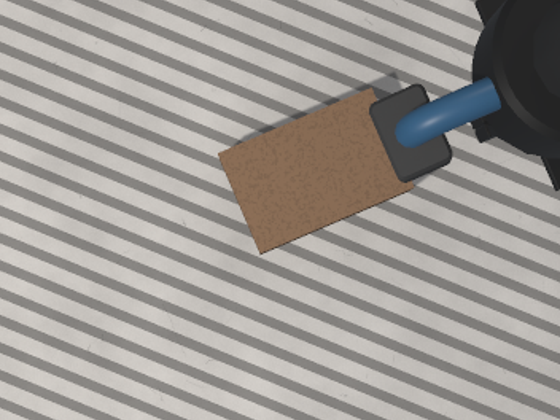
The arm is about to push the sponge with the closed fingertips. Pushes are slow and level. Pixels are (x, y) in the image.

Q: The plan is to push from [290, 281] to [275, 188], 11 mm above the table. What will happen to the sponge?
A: It slides, and turns clockwise by about 30° (seen from above).

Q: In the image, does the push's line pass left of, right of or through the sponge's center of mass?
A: Left of it

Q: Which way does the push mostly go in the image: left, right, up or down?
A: up
